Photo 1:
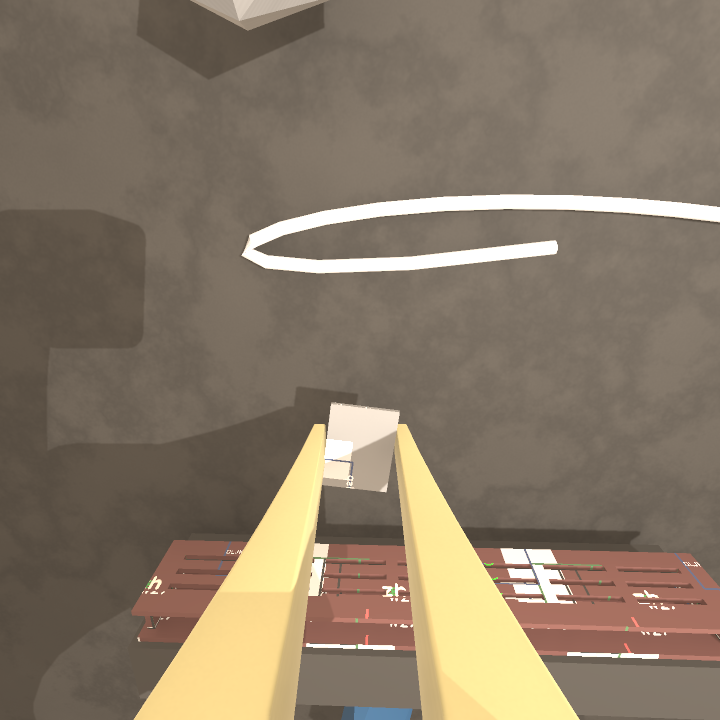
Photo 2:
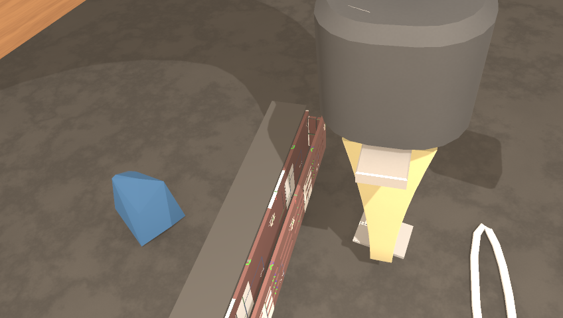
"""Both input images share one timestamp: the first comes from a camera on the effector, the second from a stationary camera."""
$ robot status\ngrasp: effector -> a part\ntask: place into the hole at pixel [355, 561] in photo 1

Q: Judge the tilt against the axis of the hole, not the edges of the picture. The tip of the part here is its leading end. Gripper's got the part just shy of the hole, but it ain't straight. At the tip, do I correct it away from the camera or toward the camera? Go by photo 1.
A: Away
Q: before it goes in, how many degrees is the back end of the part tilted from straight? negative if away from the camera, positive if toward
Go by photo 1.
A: -3°
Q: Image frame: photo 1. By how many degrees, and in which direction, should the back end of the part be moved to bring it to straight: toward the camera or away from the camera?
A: 3°, toward the camera
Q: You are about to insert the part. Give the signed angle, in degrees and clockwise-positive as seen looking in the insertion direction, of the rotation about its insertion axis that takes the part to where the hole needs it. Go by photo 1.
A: +2°
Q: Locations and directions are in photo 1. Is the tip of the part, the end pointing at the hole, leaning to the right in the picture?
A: No
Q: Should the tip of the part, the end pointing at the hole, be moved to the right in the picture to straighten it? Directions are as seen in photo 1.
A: Yes
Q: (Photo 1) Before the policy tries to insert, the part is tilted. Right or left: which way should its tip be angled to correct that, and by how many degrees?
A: Right, 8 degrees
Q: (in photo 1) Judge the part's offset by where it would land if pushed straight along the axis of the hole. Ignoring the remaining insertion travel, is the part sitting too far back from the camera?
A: No.
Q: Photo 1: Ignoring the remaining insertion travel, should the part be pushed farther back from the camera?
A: Yes.
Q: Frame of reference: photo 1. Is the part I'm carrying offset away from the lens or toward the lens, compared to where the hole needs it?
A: It's offset toward the lens.
